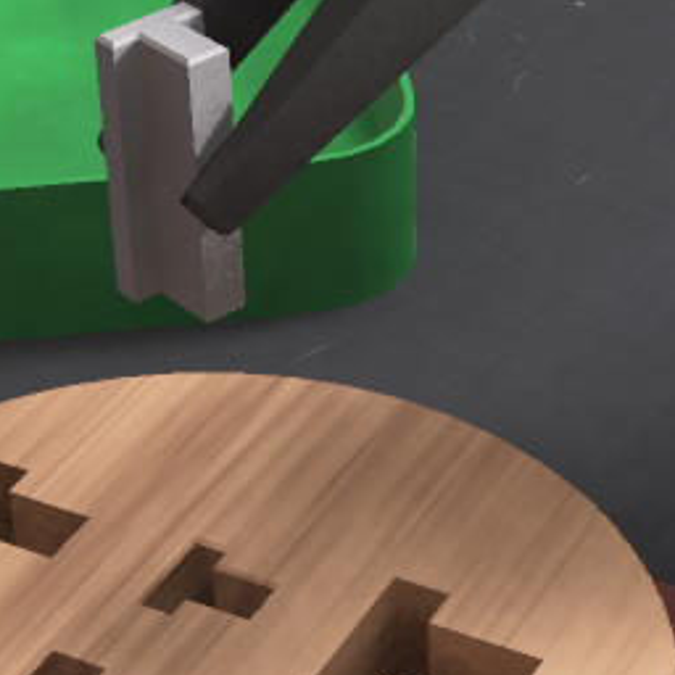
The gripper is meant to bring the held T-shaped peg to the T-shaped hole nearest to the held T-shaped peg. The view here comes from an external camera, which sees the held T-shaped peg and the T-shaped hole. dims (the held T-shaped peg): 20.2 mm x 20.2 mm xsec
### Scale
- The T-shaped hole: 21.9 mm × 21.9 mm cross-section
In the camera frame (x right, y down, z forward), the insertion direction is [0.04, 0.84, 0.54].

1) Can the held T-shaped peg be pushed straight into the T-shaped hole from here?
No. Turn the held T-shaped peg 22° counterclockwise, as seen from its top. Then slide it straight in.
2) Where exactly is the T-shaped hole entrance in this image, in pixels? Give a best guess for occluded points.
(214, 585)
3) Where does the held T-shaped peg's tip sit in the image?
(193, 295)
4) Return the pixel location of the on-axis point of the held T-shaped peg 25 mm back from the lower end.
(184, 181)
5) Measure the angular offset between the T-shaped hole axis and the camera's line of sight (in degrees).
50
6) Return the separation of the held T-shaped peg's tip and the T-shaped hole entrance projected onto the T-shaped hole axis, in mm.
71
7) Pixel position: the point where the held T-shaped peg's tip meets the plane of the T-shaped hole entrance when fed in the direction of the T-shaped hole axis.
(213, 587)
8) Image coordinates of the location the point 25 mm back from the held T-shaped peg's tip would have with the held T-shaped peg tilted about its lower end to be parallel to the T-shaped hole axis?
(185, 181)
